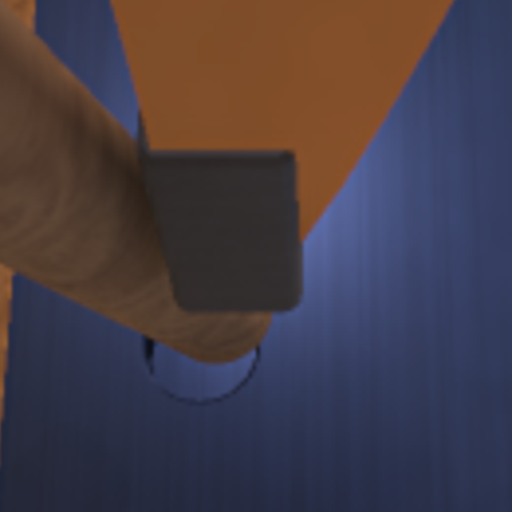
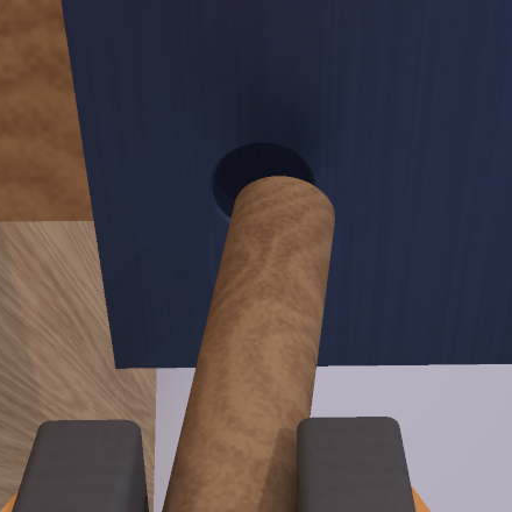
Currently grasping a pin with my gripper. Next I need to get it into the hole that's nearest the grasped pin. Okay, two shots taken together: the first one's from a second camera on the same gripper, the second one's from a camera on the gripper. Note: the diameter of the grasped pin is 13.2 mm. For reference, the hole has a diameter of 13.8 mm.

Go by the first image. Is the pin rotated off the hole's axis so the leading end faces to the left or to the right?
Right
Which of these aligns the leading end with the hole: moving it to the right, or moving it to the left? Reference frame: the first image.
Left
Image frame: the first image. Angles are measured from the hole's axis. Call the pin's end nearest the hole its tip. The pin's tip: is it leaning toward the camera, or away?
away
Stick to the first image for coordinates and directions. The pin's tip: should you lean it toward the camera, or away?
toward
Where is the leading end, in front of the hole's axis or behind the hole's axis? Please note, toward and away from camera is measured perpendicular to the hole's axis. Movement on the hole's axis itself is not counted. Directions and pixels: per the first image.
Behind
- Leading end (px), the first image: [217, 307]
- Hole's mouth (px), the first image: [200, 345]
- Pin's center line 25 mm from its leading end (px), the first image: [156, 263]
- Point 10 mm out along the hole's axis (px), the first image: [191, 321]
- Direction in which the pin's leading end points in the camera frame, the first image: [0.14, 0.16, 0.98]
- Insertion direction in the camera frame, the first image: [0.01, 0.30, 0.95]
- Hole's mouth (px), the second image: [262, 189]
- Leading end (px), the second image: [284, 215]
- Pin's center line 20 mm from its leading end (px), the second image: [263, 332]
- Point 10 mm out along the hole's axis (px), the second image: [262, 231]
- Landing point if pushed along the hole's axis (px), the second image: [282, 177]
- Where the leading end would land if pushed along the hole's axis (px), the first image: [223, 330]
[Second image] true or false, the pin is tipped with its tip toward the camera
true
